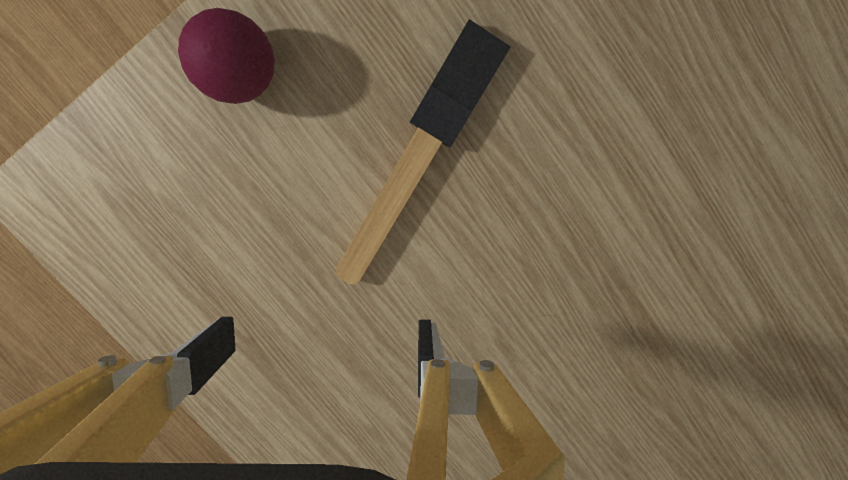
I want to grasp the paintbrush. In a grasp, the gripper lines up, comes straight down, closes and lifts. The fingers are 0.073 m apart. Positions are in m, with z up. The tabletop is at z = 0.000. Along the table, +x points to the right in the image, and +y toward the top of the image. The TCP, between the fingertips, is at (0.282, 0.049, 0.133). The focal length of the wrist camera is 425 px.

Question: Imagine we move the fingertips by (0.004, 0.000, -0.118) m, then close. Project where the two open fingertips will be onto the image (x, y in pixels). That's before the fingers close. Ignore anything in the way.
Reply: (315, 260) and (424, 262)

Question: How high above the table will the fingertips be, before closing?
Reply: 0.015 m

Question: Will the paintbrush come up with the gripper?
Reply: No

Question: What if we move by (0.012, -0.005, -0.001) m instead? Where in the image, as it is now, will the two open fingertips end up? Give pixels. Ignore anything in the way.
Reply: (268, 343) and (448, 345)

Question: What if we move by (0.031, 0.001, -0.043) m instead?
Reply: (334, 296) and (480, 299)

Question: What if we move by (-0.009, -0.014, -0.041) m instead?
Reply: (253, 327) and (400, 329)

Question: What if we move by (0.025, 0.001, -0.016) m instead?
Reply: (309, 316) and (476, 318)

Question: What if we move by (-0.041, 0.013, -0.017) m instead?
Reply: (152, 290) and (322, 292)

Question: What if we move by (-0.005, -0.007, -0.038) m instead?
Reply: (259, 315) and (409, 318)

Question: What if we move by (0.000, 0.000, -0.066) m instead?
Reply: (286, 283) and (418, 285)

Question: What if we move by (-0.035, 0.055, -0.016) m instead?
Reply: (154, 192) and (333, 196)
